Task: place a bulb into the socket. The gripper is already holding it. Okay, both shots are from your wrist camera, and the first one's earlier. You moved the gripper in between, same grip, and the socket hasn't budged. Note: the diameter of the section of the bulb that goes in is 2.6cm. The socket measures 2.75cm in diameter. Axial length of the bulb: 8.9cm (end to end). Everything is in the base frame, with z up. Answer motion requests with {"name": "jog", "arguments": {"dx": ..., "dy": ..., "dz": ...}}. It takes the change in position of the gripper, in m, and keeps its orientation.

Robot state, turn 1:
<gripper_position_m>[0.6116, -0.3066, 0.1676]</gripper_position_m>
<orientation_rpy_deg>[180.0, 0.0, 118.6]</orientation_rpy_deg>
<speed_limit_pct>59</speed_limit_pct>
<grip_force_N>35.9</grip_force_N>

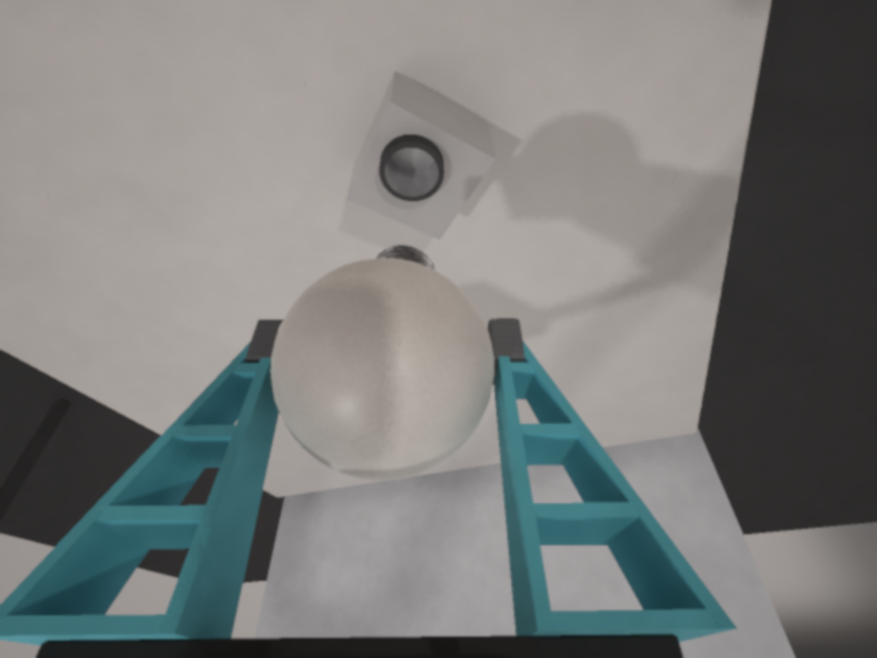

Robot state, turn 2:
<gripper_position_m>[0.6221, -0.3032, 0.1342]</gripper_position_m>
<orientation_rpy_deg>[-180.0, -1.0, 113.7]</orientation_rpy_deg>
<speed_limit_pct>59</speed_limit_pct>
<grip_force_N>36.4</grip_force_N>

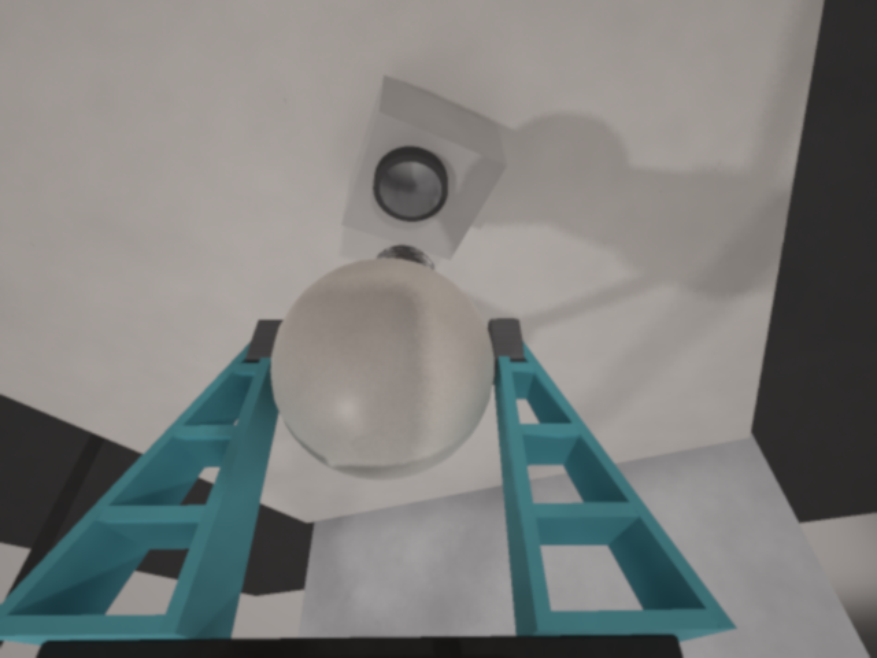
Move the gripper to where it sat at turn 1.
{"name": "jog", "arguments": {"dx": -0.0105, "dy": -0.0034, "dz": 0.0334}}
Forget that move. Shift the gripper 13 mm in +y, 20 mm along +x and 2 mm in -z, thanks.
{"name": "jog", "arguments": {"dx": 0.0200, "dy": 0.0130, "dz": -0.0020}}
